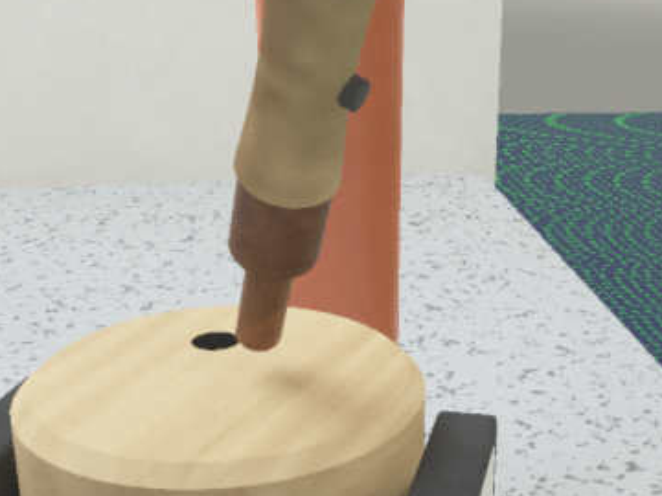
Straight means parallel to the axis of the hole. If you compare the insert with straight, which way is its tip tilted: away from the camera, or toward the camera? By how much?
Away from the camera, 30 degrees
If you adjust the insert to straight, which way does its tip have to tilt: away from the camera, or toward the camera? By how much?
Toward the camera, 30 degrees
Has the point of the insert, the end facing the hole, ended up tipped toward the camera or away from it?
Away from it
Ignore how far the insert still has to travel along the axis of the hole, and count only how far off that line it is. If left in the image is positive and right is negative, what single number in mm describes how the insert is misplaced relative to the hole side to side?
-4 mm
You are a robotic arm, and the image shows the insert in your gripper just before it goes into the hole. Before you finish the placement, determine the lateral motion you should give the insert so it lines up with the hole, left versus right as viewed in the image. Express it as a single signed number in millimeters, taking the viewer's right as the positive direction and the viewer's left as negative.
-4 mm
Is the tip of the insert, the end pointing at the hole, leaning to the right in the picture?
No
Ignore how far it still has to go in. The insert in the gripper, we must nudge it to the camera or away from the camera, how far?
Away from the camera, 9 mm.
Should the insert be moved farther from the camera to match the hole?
Yes
